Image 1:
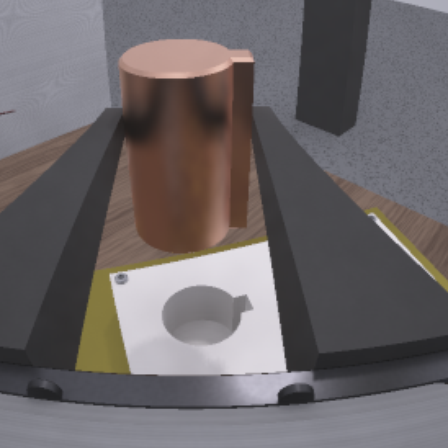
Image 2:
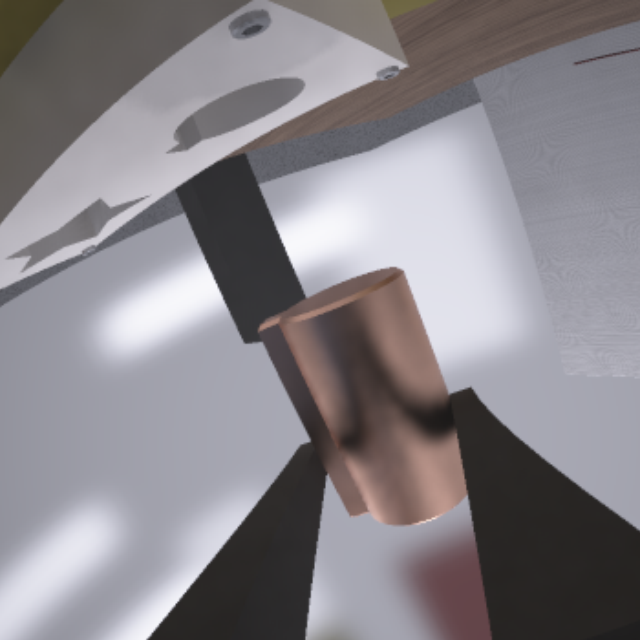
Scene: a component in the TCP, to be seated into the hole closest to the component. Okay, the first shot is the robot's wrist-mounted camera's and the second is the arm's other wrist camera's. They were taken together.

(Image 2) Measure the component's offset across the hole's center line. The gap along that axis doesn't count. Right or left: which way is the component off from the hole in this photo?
It's off to the right.
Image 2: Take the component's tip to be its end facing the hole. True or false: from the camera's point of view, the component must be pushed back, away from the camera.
True
